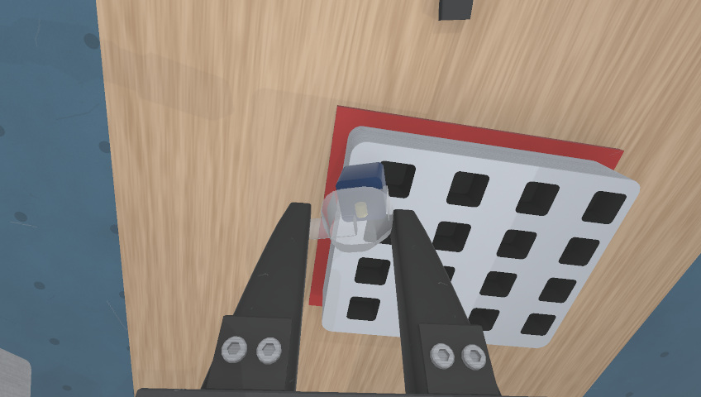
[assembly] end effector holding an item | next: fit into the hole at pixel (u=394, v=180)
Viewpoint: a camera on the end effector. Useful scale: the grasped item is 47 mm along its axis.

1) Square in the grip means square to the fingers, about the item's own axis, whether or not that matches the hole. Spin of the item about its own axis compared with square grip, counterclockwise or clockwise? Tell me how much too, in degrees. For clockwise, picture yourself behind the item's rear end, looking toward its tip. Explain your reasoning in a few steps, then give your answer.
Across its tip, its midline runs from [346, 184] to [384, 180]
Square in the fingers, that would run from [346, 179] to [384, 185]
So it's rolled about 15° counterclockwise
Final answer: 15° counterclockwise

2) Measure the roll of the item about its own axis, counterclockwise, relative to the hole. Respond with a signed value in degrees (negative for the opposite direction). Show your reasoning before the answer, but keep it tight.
Across its tip, its midline runs from [346, 184] to [384, 180]
Matched to the hole, that would run from [346, 178] to [384, 186]
So it's rolled about 19° counterclockwise
Final answer: 19

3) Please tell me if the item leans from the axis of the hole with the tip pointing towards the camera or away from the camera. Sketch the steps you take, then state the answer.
Tip at [365, 182]
30 mm back along its center line: [358, 212]
If it were straight, that would be at [372, 215]
The difference has a component of 6.7 px towards the camera
At about 2.38 px/mm, that's 6.7 / 2.38 = 2.8 mm
Its rear end leans asin(2.8 / 30) = 5° that way, so its tip points away from the camera
Final answer: away

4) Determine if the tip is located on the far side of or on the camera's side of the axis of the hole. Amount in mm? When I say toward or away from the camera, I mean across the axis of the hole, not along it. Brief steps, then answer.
Tip at [365, 182], hole at [394, 180]
Gap along the axis ≈ 13.7 mm
Pushed straight in, it lands at [362, 171]
Its miss has a component of 18.5 px towards the camera
Scale that way ≈ 1.88 px/mm
Offset = 18.5 / 1.88 = 9.8 mm
Final answer: 9.8 mm to the camera's side

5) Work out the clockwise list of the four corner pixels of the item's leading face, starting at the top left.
[343, 166], [381, 161], [386, 198], [349, 201]

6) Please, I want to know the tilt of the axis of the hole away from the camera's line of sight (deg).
25

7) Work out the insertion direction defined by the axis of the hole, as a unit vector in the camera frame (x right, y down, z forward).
[-0.04, -0.45, 0.89]

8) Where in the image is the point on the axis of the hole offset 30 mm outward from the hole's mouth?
[406, 209]

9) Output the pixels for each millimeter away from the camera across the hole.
1.8

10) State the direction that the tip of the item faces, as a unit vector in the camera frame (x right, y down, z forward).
[0.13, -0.41, 0.90]

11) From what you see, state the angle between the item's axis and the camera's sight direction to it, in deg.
22

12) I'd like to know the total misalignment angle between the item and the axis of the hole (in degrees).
10
